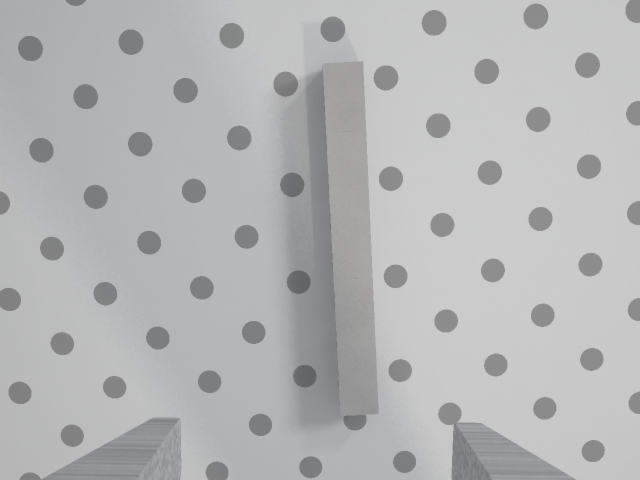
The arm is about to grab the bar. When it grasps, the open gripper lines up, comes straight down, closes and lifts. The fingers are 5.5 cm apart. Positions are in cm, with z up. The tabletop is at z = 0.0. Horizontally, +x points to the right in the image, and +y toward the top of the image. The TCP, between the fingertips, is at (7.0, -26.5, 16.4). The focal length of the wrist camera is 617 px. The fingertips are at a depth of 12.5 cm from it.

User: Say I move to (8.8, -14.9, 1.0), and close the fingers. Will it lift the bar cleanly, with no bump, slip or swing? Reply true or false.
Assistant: false

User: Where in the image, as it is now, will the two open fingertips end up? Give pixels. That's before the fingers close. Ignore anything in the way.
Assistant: (297, 31) and (424, 33)

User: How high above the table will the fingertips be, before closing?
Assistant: 1.0 cm
